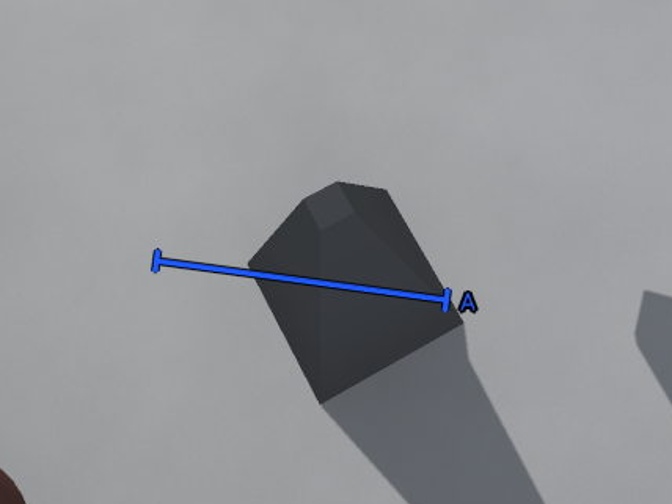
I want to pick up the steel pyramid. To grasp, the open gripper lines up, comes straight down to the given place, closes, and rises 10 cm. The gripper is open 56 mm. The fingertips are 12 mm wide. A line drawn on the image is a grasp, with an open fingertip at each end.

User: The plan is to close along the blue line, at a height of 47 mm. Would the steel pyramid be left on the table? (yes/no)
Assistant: yes
